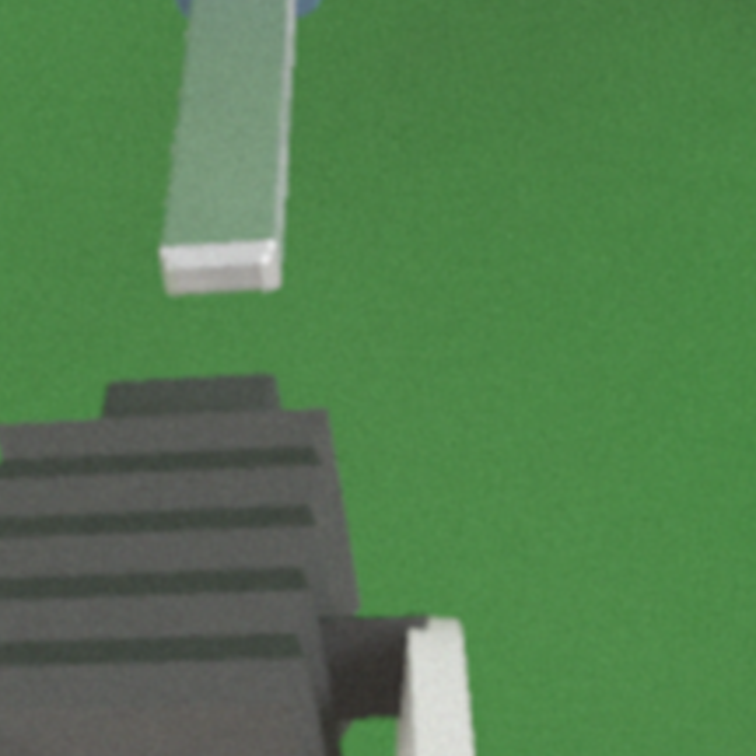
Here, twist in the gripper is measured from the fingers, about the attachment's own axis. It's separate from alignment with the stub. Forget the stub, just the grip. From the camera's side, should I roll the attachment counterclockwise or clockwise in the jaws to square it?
clockwise
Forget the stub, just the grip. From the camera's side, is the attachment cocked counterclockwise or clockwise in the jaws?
counterclockwise
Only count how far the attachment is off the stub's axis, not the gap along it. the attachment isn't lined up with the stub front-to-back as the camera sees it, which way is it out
back, away from the camera
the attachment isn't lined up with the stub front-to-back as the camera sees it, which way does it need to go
forward, toward the camera
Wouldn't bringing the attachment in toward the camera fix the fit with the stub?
Yes
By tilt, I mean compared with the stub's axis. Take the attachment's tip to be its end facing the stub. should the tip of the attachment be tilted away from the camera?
yes
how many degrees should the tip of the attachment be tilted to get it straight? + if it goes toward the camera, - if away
-4°
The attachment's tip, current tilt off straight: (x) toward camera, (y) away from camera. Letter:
x
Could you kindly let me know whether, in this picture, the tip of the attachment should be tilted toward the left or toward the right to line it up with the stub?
The tip should be tilted toward the left.
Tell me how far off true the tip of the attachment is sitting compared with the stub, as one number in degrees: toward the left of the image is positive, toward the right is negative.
-2°
